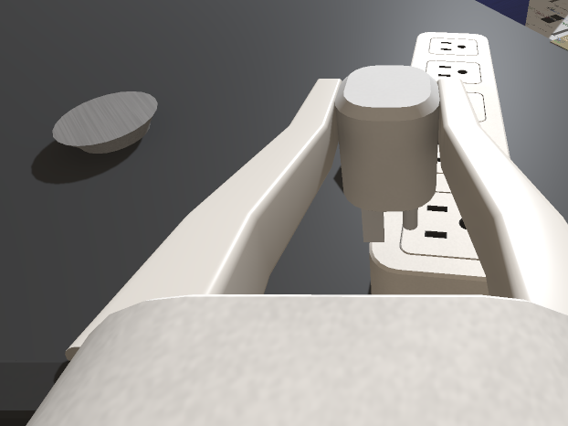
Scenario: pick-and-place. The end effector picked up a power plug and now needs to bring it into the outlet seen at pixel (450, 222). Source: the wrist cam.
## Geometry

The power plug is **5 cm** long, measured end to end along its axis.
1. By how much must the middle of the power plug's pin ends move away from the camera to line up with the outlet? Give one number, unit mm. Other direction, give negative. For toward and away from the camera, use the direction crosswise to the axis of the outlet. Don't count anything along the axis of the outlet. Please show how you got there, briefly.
Tip at (391, 225), outlet at (450, 222)
Gap along the axis ≈ 10.7 mm
Pushed straight in, it lands at (392, 249)
Its miss has a component of 29.8 px closer to the camera
Scale that way ≈ 2.22 px/mm
Offset = 29.8 / 2.22 = 13.4 mm
Answer: 13.4

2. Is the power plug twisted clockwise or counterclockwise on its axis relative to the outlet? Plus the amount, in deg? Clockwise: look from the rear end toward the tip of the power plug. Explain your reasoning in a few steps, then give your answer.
Across its tip, its midline runs from (366, 225) to (417, 225)
Matched to the outlet, that would run from (366, 223) to (417, 227)
So it's rolled about 5° counterclockwise
Answer: Counterclockwise, 5°

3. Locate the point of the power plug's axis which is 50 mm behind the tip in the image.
(388, 85)

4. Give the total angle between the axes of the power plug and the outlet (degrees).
0°
